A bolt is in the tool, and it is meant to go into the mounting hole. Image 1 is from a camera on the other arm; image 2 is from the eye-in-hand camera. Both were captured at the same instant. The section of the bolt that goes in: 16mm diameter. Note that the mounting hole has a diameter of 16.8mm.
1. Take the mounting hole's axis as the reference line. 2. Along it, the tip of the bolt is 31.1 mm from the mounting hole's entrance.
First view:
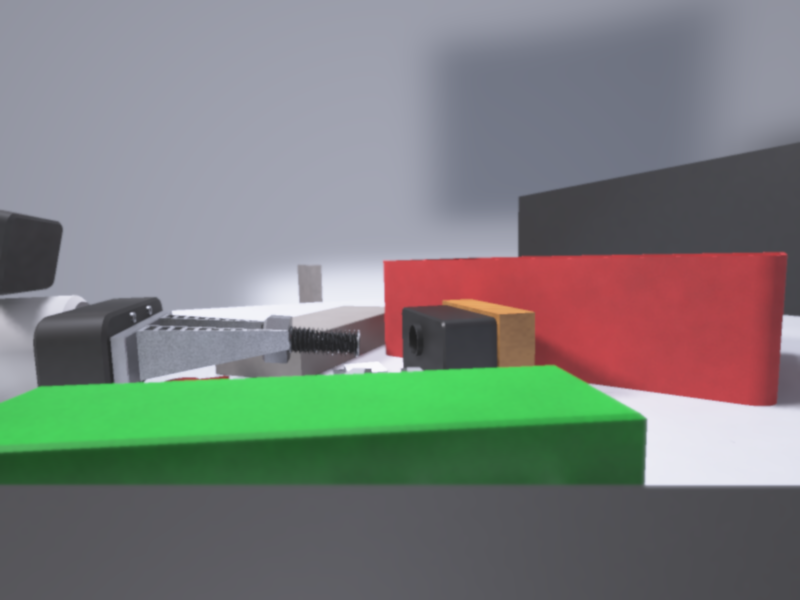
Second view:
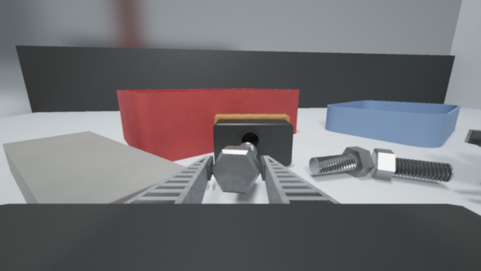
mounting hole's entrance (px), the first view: (413, 339)
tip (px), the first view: (359, 343)
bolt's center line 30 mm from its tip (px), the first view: (306, 340)
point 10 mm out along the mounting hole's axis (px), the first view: (396, 340)
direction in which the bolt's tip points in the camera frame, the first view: [0.99, 0.07, 0.10]
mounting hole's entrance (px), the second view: (250, 140)
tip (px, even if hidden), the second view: (247, 151)
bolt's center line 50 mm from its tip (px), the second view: (235, 171)
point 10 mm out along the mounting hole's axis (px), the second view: (250, 143)
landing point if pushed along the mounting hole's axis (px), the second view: (246, 141)
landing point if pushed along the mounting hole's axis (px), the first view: (411, 340)

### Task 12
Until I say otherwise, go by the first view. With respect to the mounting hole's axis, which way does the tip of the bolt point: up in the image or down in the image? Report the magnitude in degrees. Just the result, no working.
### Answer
down, 8°

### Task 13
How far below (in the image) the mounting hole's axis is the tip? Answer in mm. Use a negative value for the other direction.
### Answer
0.2

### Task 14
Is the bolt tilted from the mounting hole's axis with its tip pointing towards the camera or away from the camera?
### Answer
towards

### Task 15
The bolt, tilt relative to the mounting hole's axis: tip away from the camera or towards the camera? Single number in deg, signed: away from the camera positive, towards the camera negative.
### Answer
-8

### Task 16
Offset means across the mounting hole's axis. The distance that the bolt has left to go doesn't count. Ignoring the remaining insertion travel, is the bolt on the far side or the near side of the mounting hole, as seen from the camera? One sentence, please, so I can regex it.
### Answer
It is on the far side.

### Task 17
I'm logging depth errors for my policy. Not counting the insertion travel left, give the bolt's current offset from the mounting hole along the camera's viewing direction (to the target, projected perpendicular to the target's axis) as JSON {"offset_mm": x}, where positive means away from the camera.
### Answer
{"offset_mm": 3.6}
